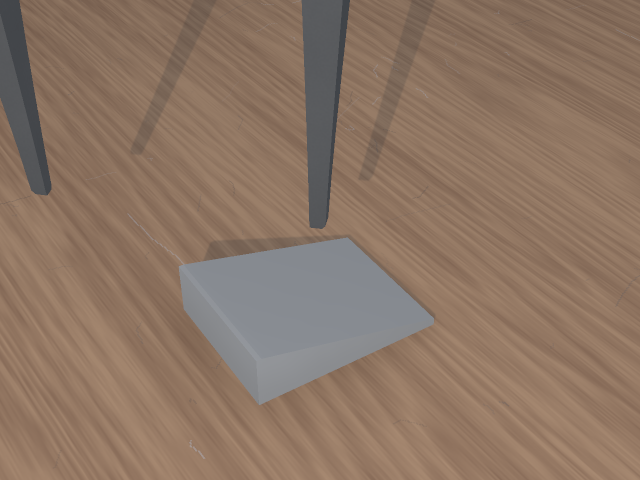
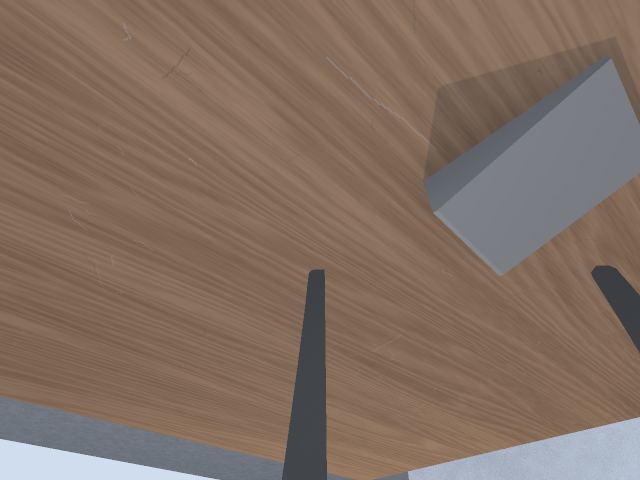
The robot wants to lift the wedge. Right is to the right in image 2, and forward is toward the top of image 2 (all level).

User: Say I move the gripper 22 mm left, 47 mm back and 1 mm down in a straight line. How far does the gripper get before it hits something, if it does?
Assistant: All the way
